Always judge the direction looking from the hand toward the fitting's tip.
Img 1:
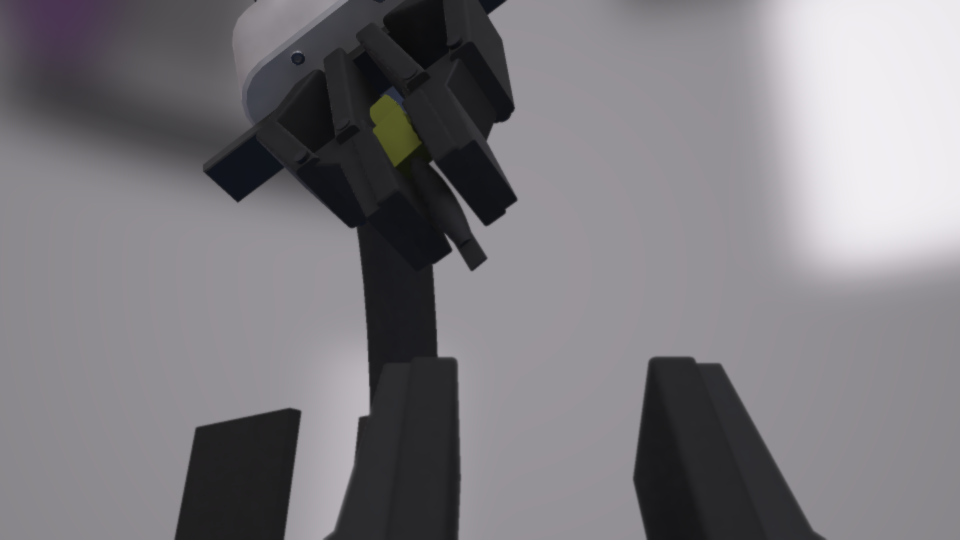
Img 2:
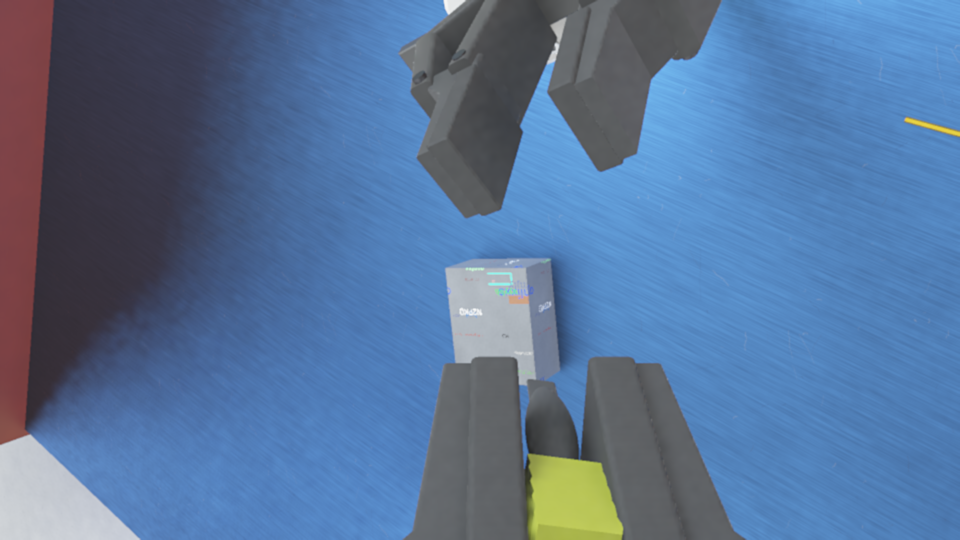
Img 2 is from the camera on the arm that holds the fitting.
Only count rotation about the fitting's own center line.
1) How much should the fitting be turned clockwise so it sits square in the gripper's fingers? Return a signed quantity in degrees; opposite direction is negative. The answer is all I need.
-8
